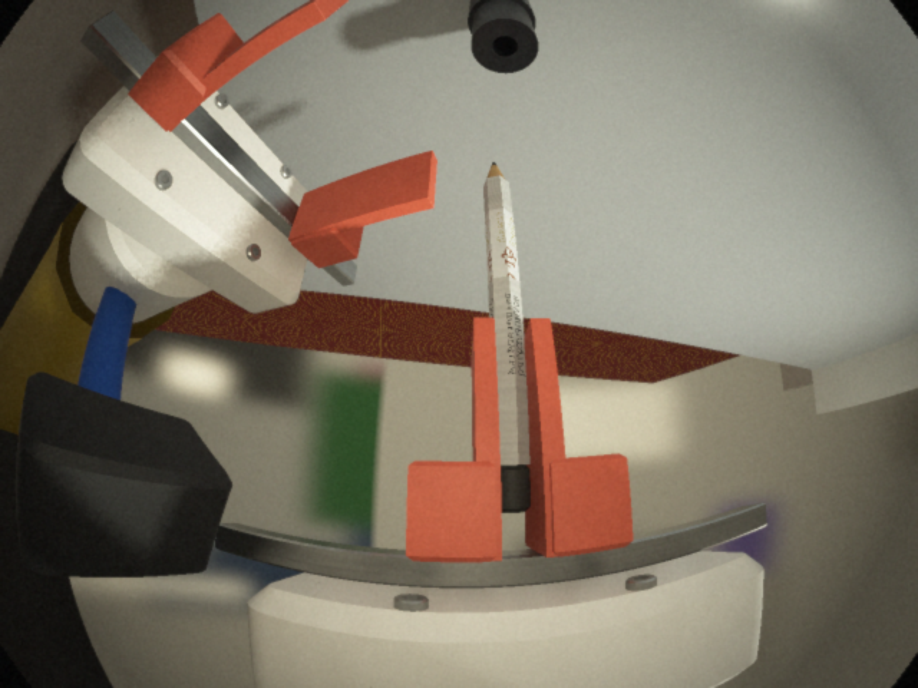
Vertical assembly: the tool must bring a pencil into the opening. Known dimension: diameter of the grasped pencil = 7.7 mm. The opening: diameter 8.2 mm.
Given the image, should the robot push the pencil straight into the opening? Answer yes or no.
No. Tilt the pencil's tail end 3.1° left and 2.9° farther from the camera, pivoting on its leading end. Move the pencil 5.5 mm right and 26.3 mm closer to the camera. Then slide it straight in.
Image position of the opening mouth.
(504, 46)
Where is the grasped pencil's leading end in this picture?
(493, 162)
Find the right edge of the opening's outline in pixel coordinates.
(517, 46)
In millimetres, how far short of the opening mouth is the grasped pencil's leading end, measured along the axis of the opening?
33.2 mm
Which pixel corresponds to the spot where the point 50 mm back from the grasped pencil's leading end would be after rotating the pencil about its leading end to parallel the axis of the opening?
(493, 306)
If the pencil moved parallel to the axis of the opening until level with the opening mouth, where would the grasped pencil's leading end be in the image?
(492, 107)
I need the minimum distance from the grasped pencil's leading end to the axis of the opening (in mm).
26.8 mm
